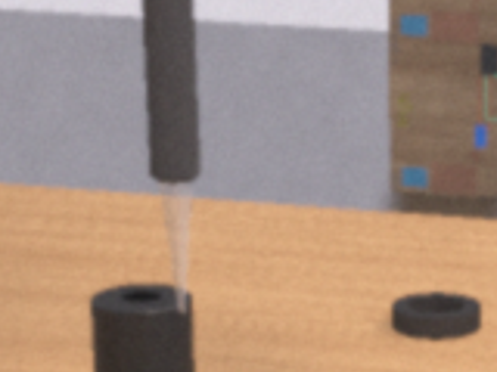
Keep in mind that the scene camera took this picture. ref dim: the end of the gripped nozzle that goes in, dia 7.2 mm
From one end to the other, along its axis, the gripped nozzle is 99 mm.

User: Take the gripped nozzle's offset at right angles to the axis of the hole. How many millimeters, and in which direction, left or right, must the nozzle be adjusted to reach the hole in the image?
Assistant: 8.4 mm, left
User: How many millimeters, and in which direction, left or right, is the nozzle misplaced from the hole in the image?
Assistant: 8.4 mm, right
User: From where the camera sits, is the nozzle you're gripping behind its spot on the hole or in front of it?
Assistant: In front
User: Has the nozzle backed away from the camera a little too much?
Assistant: No
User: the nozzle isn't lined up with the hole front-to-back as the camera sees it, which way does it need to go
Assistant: back, away from the camera
